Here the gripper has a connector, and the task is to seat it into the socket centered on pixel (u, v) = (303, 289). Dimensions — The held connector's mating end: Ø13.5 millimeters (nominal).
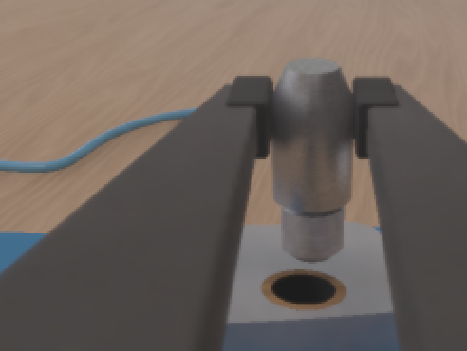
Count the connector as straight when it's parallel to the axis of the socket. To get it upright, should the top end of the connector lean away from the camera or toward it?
away

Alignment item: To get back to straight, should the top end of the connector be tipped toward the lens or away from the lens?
The top end should be tipped 5° away from the lens.

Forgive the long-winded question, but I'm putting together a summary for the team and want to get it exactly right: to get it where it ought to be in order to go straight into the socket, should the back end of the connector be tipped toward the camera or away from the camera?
Away

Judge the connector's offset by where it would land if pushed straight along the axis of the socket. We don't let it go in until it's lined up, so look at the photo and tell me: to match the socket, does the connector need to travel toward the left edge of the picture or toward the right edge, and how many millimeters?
Toward the left edge, 1.4 mm

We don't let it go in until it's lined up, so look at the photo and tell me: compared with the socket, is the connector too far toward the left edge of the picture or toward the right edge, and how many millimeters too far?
Toward the right edge, 1.4 mm

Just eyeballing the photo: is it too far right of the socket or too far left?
It's too far right.

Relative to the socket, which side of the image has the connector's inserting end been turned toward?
Right

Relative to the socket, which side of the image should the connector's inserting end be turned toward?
Left

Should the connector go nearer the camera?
Yes

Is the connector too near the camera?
No
